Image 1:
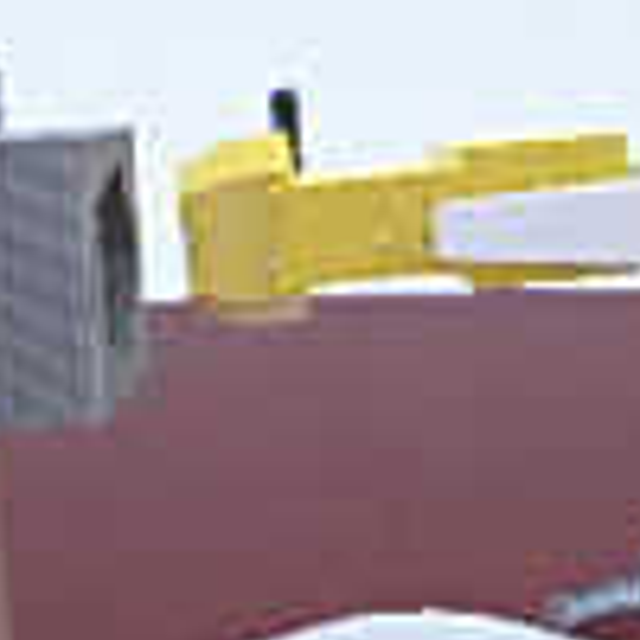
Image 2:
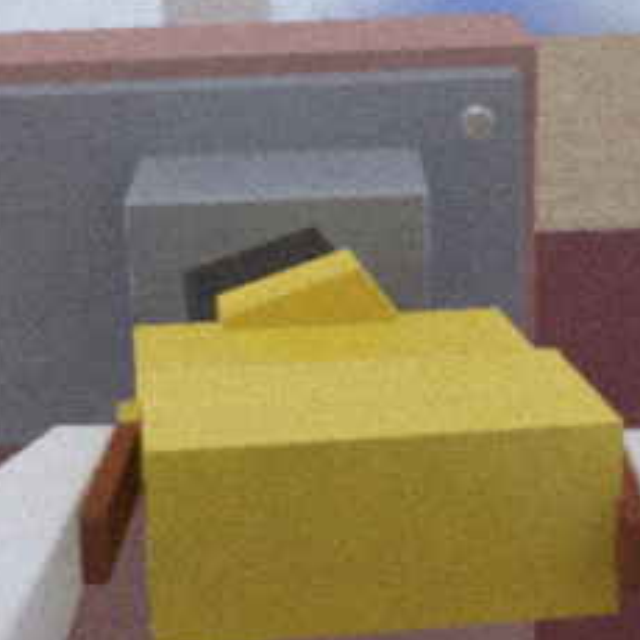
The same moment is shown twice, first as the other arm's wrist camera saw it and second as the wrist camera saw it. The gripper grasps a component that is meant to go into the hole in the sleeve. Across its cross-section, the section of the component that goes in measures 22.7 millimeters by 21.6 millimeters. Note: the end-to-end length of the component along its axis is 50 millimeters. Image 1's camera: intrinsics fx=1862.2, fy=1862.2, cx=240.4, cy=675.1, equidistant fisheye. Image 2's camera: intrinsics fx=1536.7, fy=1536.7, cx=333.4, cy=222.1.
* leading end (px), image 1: (183, 241)
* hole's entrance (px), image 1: (118, 264)
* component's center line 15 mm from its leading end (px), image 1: (310, 226)
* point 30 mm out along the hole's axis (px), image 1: (377, 253)
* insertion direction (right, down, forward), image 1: [-0.99, 0.02, 0.13]
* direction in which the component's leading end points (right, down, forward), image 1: [-0.99, 0.12, 0.02]
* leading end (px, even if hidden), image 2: (305, 340)
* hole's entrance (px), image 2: (282, 333)
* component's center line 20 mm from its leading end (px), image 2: (333, 403)
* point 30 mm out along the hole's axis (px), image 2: (277, 450)
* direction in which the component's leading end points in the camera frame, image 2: [-0.15, -0.22, 0.96]
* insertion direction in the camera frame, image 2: [-0.01, -0.29, 0.96]
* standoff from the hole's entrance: 7.3 mm
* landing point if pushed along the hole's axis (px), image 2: (305, 315)
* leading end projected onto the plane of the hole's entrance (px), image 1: (121, 244)
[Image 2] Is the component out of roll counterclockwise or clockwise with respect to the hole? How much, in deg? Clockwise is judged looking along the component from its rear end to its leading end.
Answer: 1.8° clockwise
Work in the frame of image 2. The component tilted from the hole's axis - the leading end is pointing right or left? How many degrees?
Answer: 7.4° left
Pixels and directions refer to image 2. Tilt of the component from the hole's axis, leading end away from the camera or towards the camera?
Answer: away
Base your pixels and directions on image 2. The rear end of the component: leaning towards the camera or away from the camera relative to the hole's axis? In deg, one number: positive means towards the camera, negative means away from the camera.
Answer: +4.2
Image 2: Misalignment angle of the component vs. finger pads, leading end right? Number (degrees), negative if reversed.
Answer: -10.0
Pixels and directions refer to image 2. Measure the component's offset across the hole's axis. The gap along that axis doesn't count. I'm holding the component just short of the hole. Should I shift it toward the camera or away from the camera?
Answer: I should shift it away from the camera.
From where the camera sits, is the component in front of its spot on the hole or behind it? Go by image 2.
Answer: in front
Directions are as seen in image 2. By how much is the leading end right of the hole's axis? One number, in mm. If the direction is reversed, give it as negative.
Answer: +2.5
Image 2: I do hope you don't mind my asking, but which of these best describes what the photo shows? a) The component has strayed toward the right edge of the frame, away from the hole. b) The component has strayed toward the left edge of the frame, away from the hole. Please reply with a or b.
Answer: a
